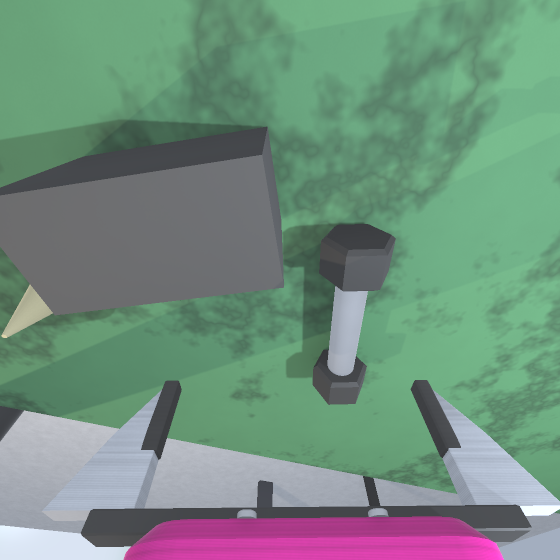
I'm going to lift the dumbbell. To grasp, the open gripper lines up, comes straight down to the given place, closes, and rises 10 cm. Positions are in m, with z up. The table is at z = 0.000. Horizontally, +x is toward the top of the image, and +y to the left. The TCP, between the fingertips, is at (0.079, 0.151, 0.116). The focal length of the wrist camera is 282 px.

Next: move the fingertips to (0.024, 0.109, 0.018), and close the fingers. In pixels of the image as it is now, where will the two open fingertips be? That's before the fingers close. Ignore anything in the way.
(277, 321) and (398, 322)

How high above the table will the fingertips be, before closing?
0.018 m

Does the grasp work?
Yes.
